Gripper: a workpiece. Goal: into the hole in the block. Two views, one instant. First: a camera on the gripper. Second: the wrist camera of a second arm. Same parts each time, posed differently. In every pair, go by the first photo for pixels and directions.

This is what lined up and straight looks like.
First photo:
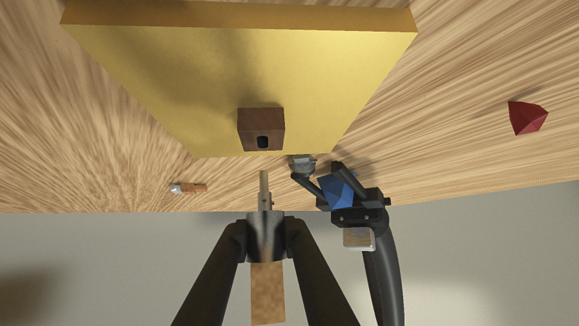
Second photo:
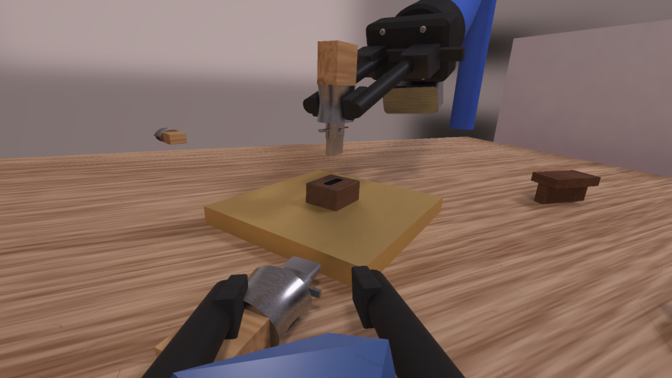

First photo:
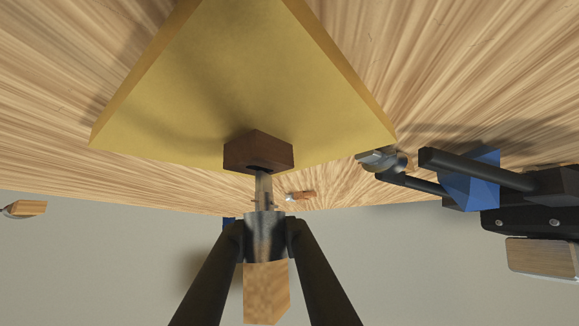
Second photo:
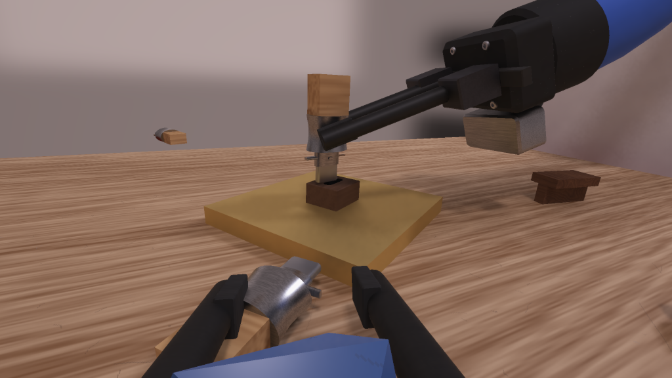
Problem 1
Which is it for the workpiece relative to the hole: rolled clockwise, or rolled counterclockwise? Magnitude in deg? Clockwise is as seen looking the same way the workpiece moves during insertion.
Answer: clockwise, 20.7°
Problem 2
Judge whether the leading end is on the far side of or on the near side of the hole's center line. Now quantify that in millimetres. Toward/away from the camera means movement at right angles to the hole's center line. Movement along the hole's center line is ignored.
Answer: far side, 5.3 mm
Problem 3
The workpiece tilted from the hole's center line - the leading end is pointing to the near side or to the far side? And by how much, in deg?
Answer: 0.0°
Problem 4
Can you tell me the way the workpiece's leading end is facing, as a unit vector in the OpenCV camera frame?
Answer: [-0.07, -0.95, 0.31]
